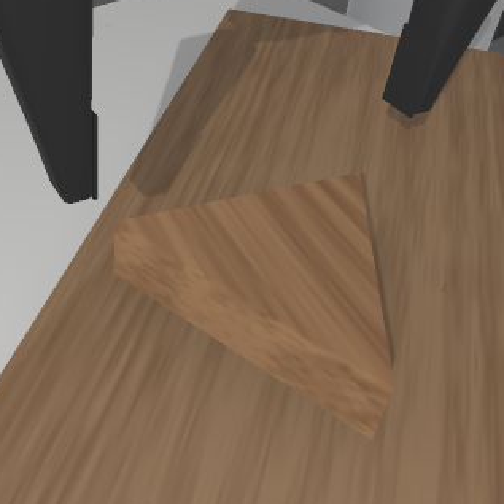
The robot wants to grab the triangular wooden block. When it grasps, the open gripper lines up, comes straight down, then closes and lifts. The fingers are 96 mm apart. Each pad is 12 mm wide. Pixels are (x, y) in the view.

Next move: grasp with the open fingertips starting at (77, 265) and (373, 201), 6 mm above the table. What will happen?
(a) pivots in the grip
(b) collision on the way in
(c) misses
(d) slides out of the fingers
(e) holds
e
